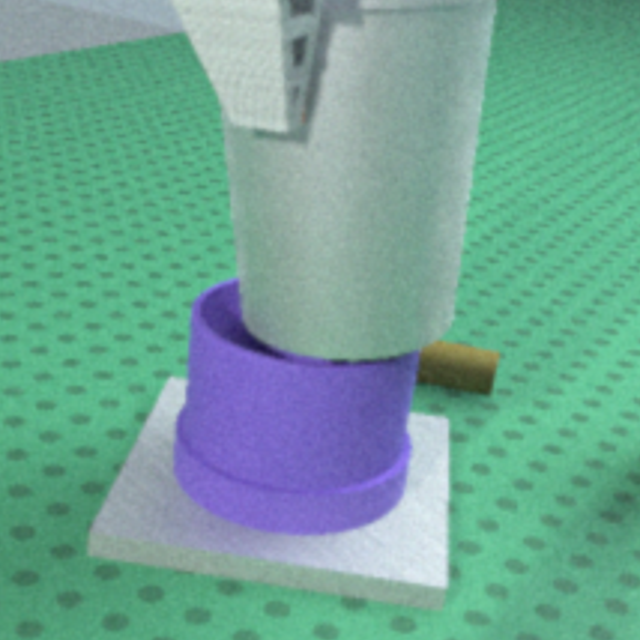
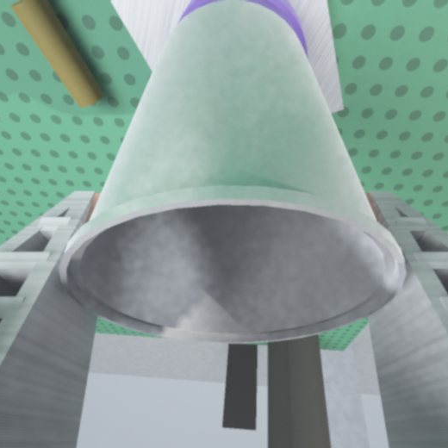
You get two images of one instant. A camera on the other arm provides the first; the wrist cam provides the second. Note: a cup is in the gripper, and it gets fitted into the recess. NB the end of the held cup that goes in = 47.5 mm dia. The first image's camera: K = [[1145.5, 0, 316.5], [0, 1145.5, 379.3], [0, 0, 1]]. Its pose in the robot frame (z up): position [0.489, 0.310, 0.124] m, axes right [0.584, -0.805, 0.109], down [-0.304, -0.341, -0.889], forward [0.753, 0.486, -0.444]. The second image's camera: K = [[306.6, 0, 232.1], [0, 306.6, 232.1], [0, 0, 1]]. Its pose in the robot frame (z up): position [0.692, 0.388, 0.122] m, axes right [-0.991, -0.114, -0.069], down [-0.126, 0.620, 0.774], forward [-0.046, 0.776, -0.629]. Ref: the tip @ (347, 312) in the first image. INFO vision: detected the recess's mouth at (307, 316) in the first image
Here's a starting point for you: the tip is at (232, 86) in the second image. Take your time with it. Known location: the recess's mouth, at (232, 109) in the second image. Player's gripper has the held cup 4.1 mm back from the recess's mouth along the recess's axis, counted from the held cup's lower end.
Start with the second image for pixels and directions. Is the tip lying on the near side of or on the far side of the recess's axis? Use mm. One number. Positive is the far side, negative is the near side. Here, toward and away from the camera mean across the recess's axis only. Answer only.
-10.0
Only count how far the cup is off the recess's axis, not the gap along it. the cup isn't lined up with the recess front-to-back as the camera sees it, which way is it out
forward, toward the camera
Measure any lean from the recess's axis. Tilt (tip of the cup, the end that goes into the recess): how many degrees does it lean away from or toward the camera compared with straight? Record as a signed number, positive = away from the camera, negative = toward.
-4°
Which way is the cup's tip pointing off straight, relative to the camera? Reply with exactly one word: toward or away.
toward
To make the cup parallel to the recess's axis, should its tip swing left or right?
right
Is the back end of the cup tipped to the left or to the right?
right
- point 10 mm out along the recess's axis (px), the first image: (312, 276)
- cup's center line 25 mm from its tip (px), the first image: (348, 207)
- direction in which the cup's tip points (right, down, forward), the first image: [0.00, 0.89, 0.46]
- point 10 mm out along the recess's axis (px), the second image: (230, 124)
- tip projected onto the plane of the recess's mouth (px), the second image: (233, 80)
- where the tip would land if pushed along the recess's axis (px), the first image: (345, 329)
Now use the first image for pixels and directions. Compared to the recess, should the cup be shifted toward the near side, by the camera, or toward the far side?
Toward the far side, 4.6 mm.
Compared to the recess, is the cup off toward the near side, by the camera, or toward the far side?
Toward the near side, 4.6 mm.
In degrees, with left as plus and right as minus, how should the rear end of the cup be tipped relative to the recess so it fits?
-6°
